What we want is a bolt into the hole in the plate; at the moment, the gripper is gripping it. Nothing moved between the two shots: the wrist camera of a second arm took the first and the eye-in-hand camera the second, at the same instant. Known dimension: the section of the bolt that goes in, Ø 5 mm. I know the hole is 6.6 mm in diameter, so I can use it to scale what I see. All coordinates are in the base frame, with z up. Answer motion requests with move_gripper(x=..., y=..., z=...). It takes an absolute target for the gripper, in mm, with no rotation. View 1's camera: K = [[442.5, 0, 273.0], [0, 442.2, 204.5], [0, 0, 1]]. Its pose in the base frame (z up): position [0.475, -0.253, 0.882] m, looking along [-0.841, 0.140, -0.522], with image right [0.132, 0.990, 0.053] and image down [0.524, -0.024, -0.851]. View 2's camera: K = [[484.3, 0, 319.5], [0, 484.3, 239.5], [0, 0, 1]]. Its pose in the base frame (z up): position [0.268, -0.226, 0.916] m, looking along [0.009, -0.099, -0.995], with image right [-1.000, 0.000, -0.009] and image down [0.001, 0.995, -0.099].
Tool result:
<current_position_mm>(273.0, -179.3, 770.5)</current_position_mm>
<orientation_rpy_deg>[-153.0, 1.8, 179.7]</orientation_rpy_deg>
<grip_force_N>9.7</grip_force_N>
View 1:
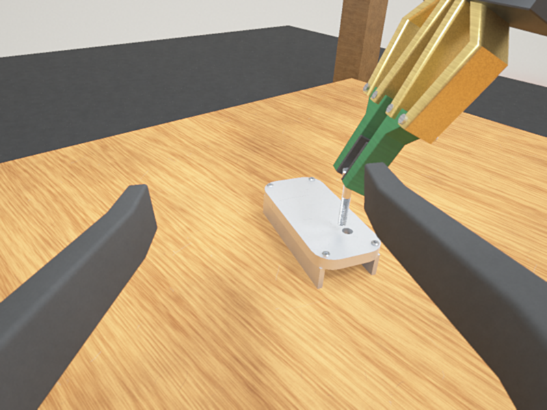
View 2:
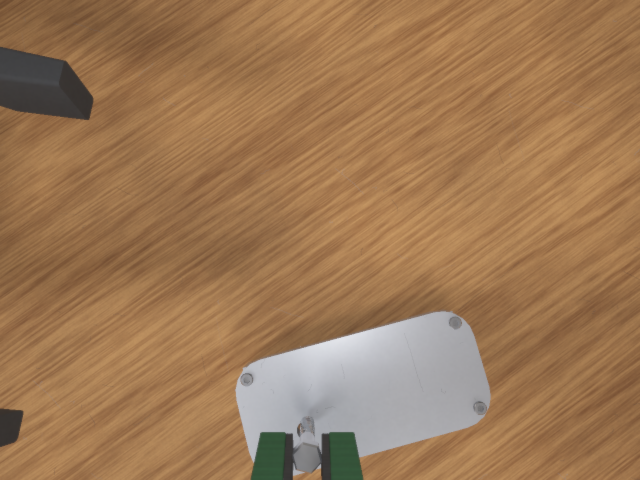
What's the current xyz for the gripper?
(273.0, -179.3, 770.5)
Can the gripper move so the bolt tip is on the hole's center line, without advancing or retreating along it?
move_gripper(x=273.6, y=-175.5, z=770.5)
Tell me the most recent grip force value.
9.7 N
